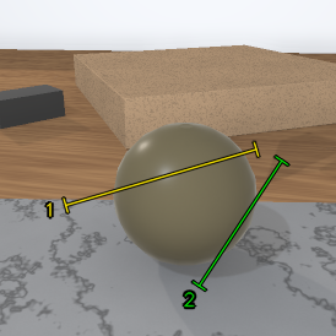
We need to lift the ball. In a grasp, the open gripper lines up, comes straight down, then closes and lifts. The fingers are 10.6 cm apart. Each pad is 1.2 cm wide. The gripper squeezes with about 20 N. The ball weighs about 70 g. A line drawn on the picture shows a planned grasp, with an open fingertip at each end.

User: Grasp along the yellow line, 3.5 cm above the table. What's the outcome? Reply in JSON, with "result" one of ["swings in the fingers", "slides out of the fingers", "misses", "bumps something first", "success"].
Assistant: {"result": "success"}
